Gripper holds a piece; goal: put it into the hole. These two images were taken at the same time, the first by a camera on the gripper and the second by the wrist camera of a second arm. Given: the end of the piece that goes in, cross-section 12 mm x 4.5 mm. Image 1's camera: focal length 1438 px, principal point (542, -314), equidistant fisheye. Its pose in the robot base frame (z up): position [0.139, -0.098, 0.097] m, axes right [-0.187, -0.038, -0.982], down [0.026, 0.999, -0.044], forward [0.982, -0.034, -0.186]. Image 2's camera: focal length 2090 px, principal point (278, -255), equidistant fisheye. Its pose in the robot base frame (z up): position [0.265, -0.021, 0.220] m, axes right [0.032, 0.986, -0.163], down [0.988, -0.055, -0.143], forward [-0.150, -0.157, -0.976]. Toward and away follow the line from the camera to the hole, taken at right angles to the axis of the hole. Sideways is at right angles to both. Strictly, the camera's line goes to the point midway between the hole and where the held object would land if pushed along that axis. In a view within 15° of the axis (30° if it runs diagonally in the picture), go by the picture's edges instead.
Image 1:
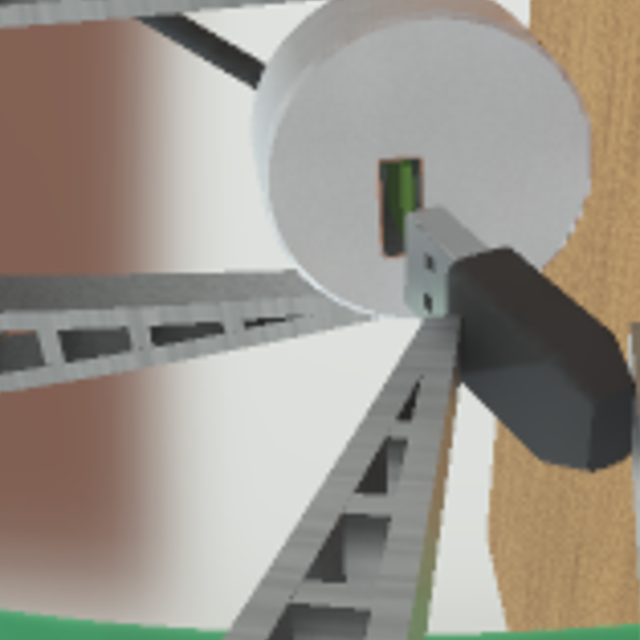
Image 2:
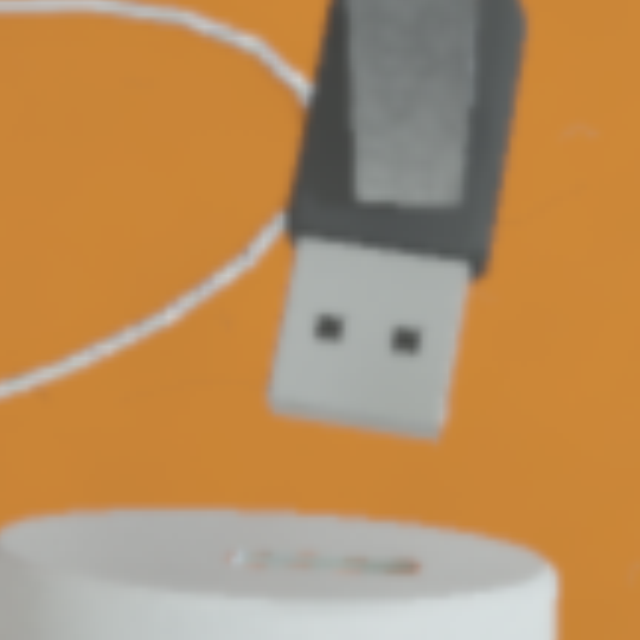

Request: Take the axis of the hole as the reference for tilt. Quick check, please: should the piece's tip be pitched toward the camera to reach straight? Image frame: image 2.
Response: No

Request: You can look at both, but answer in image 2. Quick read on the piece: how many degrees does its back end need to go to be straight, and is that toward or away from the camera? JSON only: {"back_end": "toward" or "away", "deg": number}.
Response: {"back_end": "toward", "deg": 17}

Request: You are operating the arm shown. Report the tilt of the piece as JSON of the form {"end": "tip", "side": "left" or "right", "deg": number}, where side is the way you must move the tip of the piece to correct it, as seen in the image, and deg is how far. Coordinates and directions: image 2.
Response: {"end": "tip", "side": "right", "deg": 8}

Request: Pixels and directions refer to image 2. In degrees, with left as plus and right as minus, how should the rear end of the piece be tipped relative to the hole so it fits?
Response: +8°

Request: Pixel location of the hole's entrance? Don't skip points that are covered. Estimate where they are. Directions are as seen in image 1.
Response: (401, 208)

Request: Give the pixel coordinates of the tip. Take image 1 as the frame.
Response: (422, 254)

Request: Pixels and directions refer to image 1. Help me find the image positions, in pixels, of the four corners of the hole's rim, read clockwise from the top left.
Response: (379, 161), (420, 158), (423, 252), (383, 256)

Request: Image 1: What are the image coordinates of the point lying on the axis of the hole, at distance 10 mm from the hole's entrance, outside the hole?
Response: (417, 243)

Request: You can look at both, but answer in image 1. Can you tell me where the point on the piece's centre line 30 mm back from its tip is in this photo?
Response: (574, 395)

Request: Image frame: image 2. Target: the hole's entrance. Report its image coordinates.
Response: (323, 563)

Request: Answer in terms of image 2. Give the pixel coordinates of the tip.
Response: (353, 421)

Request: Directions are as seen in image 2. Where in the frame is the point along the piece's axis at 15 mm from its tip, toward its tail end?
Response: (392, 216)

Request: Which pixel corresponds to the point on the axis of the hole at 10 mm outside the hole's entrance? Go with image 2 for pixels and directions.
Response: (331, 419)

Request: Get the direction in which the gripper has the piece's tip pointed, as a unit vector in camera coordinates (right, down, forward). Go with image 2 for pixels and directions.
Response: [-0.19, 0.85, -0.49]

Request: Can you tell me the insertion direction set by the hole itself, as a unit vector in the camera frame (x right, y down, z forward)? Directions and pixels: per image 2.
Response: [-0.05, 0.97, -0.22]

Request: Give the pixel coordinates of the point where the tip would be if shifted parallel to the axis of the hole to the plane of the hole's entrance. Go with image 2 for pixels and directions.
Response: (346, 563)

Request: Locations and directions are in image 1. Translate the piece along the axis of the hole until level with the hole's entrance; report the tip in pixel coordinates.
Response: (405, 219)

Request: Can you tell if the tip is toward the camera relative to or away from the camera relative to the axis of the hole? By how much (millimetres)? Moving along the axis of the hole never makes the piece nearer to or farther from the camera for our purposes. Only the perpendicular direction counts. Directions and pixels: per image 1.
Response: Away, 1.5 mm

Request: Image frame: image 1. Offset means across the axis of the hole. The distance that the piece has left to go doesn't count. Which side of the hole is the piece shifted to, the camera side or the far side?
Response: The far side, 1.5 mm.
